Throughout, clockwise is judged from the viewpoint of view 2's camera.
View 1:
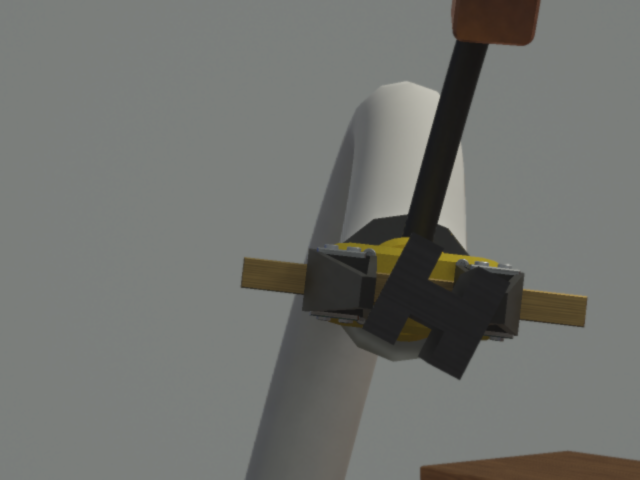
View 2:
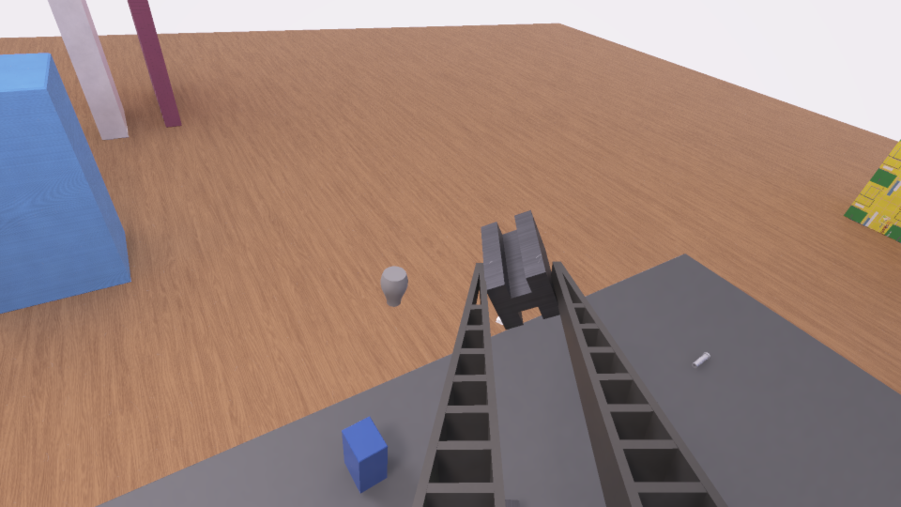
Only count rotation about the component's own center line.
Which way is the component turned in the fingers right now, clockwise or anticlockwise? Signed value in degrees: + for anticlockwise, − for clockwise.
21

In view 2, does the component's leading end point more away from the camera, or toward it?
away

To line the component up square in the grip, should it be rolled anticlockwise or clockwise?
clockwise
